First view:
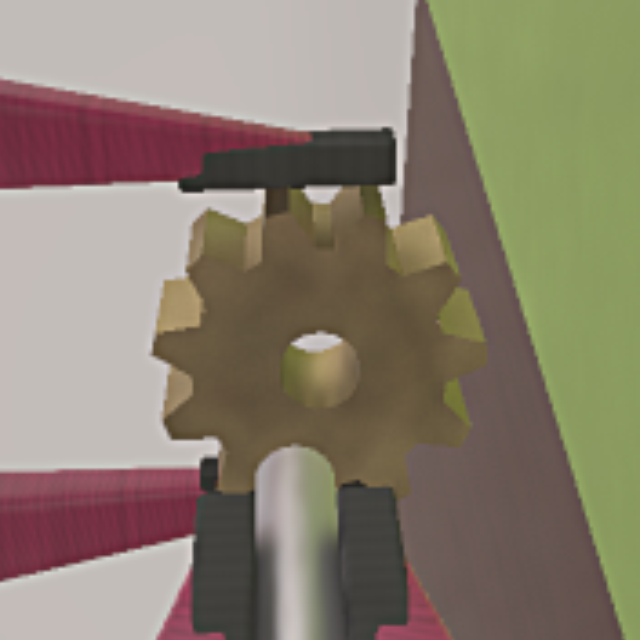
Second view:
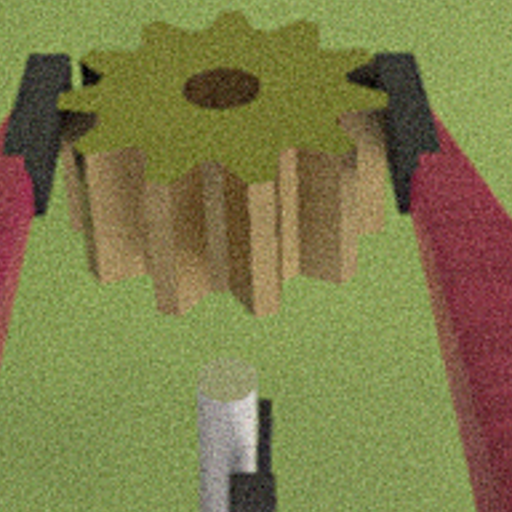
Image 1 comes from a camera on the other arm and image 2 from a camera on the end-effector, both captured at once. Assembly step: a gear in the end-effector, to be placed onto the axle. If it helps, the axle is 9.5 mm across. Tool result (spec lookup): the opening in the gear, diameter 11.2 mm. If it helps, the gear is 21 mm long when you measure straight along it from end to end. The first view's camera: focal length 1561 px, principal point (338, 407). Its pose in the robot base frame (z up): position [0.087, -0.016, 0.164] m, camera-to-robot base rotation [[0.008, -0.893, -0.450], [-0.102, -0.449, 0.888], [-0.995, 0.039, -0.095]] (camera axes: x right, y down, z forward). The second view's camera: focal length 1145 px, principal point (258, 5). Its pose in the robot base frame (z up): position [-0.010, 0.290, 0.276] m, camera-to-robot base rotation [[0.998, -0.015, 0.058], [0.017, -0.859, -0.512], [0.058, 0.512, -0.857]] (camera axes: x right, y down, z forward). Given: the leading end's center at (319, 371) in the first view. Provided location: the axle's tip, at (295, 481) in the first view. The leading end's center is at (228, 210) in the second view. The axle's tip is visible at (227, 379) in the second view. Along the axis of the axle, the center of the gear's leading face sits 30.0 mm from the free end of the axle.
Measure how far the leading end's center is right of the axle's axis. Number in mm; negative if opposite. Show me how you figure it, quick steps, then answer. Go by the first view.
Leading end at (319, 371), axle at (295, 481)
Gap along the axis ≈ 30.0 mm
Pushed straight on, it lands at (328, 478)
Its miss has a component of 33.1 px right
Scale that way ≈ 8.33 px/mm
Offset = 33.1 / 8.33 = 4.0 mm
Final answer: 4.0
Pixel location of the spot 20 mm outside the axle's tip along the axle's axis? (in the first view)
(292, 406)
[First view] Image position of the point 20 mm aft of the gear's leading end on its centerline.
(315, 319)
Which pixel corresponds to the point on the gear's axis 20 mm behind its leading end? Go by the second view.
(222, 95)
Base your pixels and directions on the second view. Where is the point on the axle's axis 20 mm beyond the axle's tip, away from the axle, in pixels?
(227, 280)
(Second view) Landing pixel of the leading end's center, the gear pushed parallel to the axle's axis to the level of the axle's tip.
(228, 360)
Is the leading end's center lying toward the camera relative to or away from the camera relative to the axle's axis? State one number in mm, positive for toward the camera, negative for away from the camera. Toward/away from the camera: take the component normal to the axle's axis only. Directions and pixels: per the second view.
-4.0
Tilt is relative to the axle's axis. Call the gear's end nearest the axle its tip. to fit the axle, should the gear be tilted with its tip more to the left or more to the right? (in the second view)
left
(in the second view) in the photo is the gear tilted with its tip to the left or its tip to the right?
right
